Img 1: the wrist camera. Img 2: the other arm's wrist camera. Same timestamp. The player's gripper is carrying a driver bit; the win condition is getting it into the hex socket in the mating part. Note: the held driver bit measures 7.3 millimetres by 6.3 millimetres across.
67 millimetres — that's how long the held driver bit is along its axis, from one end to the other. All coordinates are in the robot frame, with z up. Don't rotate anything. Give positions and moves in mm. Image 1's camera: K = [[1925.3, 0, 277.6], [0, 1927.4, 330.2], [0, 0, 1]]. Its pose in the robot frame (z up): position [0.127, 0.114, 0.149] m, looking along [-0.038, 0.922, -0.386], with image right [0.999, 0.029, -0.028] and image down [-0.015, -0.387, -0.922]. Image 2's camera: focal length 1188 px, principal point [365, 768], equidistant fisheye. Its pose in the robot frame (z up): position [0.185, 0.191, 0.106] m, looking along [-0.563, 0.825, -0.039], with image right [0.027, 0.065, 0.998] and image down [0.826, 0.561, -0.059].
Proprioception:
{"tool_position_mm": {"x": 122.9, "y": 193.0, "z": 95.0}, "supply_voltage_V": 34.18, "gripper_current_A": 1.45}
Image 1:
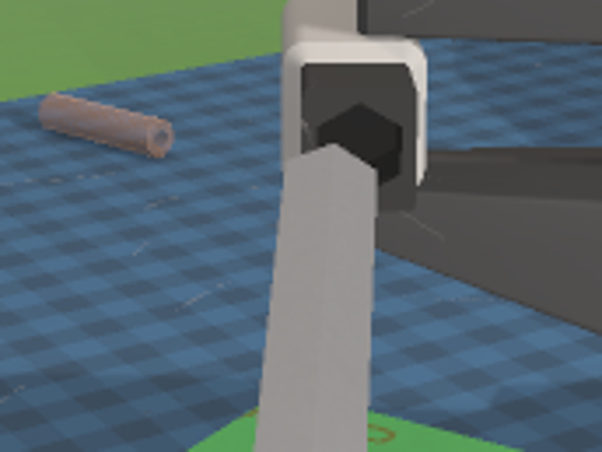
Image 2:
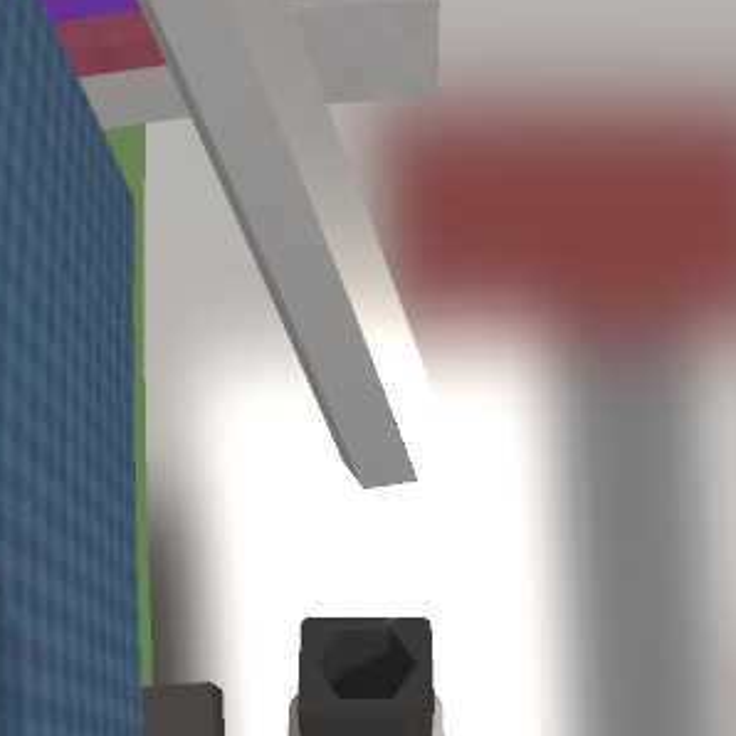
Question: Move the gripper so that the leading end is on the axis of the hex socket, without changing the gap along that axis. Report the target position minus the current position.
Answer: {"x": 2.8, "y": -0.1, "z": -2.1}
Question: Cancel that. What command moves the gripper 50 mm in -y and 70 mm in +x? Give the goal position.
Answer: {"x": 192.9, "y": 143.0, "z": 95.0}
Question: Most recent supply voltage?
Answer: 34.18 V
